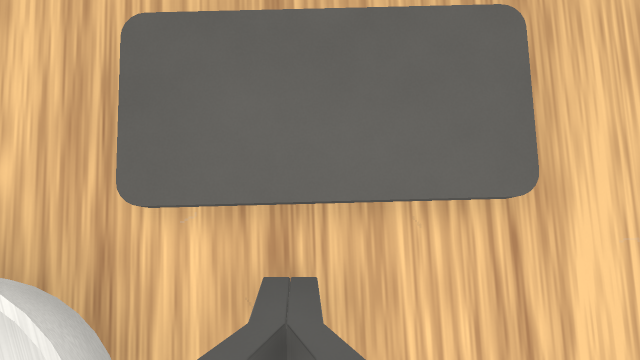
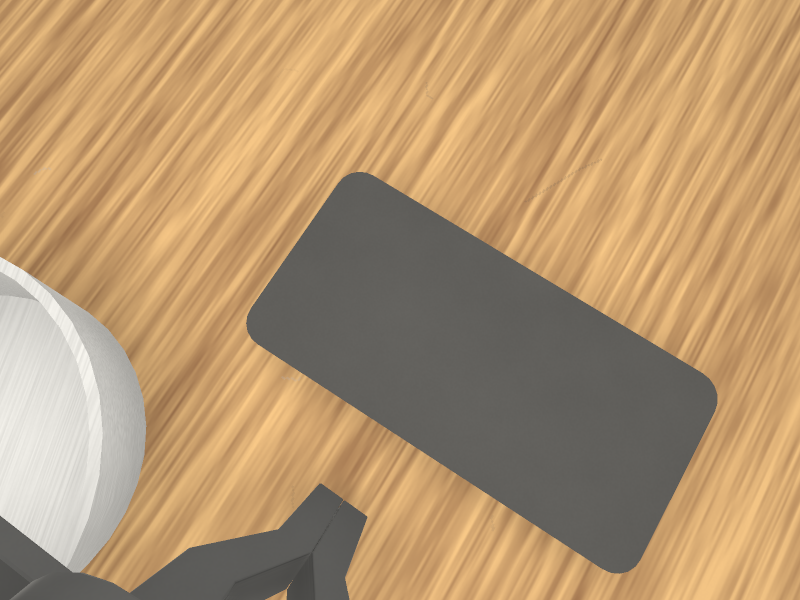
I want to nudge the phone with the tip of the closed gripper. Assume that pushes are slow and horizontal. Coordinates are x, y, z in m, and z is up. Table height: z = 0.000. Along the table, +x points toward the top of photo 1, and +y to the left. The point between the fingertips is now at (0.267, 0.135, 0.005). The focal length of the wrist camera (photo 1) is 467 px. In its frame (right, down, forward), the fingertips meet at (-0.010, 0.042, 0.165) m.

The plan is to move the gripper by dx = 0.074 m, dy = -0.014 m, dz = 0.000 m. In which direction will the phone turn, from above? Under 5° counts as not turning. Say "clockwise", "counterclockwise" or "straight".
straight

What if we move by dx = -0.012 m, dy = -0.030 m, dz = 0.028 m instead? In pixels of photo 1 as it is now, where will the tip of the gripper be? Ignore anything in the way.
(387, 352)

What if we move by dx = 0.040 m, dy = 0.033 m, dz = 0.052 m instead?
(148, 161)
